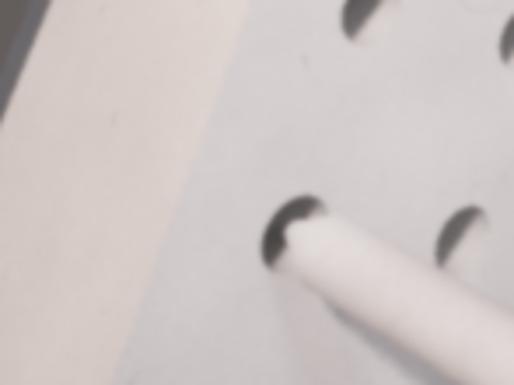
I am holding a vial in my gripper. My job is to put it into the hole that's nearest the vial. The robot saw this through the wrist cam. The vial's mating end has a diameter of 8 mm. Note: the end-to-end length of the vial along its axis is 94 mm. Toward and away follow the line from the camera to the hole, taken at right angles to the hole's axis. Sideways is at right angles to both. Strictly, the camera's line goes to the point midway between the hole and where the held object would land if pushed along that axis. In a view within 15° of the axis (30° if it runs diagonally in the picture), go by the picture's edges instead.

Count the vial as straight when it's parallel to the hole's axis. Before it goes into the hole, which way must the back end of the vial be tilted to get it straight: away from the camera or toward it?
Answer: The back end must be tilted 2.2° toward the camera.
